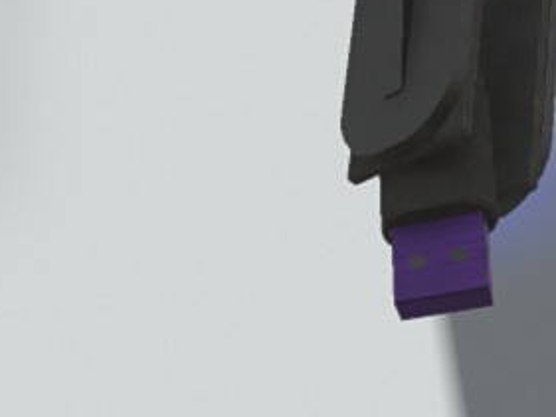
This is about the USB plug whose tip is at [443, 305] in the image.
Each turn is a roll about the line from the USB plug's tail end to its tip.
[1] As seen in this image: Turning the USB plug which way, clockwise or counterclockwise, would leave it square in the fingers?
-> Counterclockwise
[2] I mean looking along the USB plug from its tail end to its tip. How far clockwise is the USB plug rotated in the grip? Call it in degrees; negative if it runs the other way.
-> -26
